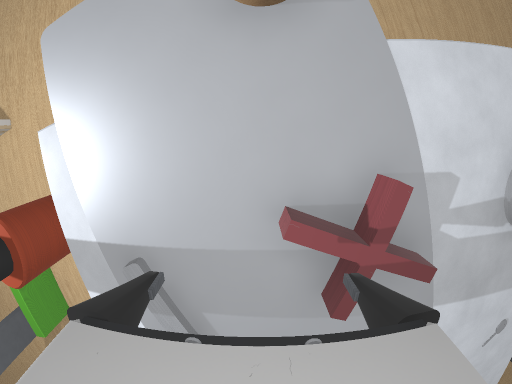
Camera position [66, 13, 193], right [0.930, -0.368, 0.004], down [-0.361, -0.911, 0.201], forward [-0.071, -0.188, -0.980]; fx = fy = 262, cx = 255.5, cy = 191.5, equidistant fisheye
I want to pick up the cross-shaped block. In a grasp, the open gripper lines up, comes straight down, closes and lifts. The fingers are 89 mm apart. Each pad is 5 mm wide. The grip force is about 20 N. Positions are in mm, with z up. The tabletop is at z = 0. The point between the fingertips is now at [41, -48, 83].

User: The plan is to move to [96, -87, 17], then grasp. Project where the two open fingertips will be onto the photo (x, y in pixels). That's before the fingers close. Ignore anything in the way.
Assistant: [282, 252] and [390, 248]

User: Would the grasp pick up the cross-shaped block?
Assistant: No
